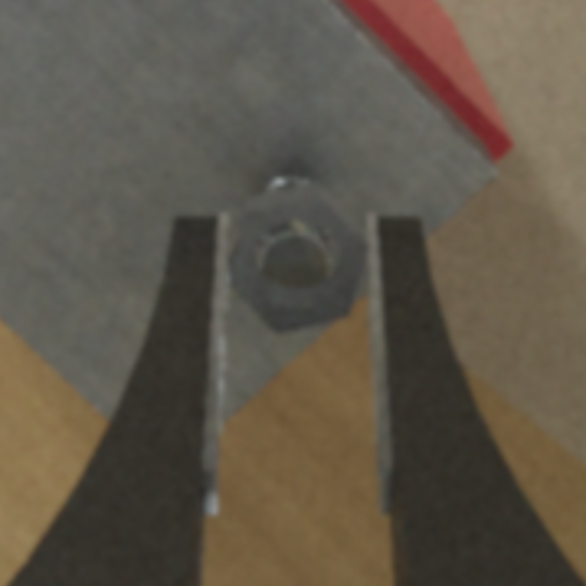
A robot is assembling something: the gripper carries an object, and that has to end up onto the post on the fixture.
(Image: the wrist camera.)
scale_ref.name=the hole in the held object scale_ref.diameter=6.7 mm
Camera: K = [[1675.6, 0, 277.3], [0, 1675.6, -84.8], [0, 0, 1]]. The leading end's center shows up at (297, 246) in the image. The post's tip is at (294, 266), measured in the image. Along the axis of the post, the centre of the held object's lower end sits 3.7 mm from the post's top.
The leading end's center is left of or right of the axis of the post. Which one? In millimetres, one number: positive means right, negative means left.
0.4
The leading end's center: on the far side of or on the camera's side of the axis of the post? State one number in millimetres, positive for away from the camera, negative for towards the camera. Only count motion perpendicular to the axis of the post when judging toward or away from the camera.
-3.2
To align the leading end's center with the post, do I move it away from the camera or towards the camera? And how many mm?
Away, 3.2 mm
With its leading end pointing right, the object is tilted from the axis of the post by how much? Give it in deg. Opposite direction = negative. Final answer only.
1
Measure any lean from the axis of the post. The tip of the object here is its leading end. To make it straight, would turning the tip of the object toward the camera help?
Yes
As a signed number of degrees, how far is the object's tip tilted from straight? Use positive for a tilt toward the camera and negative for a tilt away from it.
-6°
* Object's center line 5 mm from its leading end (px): (297, 264)
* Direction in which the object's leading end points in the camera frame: [0.01, -0.08, 1.00]
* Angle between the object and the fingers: 23°
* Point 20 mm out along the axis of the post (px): (303, 379)
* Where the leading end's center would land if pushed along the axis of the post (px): (296, 229)
